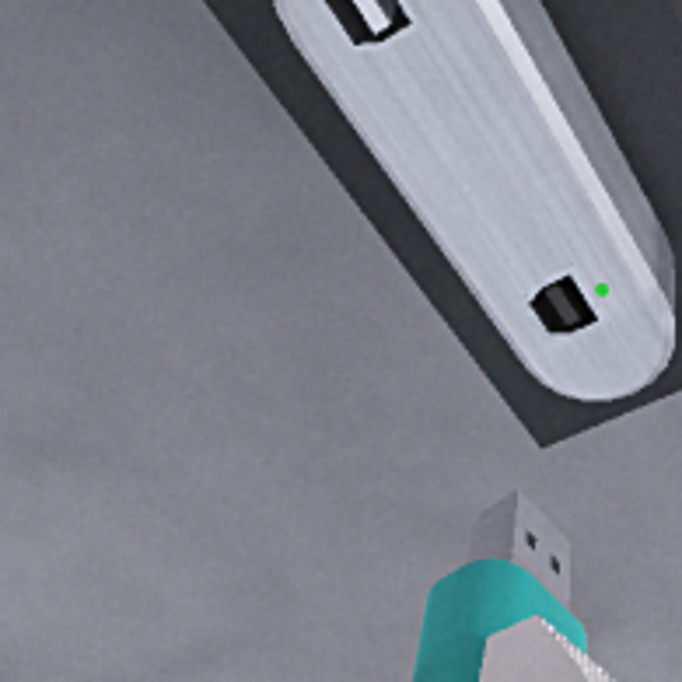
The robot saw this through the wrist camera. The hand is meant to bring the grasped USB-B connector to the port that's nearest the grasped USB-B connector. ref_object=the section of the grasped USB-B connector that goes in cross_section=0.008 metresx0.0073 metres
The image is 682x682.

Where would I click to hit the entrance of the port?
(561, 308)
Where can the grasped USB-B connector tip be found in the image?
(515, 532)
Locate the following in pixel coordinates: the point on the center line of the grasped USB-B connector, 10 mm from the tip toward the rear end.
(509, 602)
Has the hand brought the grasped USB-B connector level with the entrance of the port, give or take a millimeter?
no
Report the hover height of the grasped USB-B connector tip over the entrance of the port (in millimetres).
62.2 mm
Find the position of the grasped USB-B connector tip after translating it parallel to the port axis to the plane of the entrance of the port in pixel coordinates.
(553, 207)
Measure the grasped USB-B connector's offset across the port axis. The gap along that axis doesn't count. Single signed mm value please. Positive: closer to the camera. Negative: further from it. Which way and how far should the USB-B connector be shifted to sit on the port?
-15.0
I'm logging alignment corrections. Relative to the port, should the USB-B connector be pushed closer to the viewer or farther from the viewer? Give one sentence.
It should be pushed farther from the viewer.
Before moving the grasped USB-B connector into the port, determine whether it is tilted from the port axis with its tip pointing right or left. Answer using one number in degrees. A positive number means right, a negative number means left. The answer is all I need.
-1
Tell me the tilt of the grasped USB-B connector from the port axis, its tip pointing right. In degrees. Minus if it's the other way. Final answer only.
-1
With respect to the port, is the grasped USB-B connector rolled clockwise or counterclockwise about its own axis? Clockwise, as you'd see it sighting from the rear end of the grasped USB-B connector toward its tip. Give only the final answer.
counterclockwise
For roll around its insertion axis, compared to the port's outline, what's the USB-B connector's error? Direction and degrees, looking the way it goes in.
Counterclockwise 7°
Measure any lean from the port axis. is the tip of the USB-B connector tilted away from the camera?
yes
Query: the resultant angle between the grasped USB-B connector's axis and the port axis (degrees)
6°
